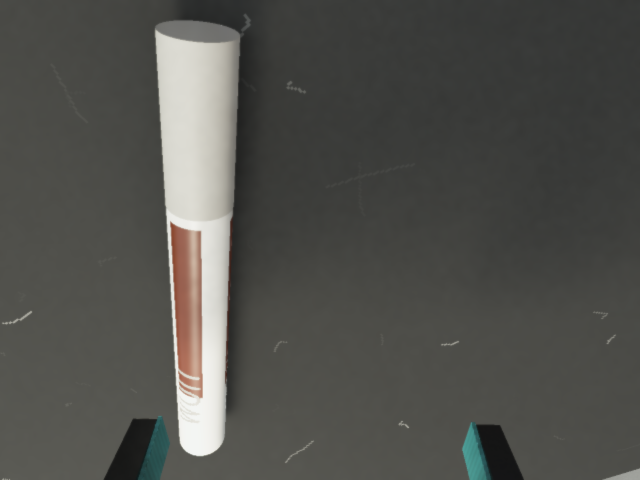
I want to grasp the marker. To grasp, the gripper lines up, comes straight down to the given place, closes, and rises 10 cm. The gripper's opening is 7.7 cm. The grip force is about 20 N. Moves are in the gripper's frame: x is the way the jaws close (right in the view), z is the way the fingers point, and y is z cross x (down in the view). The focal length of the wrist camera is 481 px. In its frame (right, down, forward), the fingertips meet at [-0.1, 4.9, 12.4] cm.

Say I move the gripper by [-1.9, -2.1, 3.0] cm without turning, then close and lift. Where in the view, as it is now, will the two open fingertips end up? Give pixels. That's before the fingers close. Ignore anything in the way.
[114, 288] and [388, 293]

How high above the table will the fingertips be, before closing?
0.8 cm

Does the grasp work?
Yes.
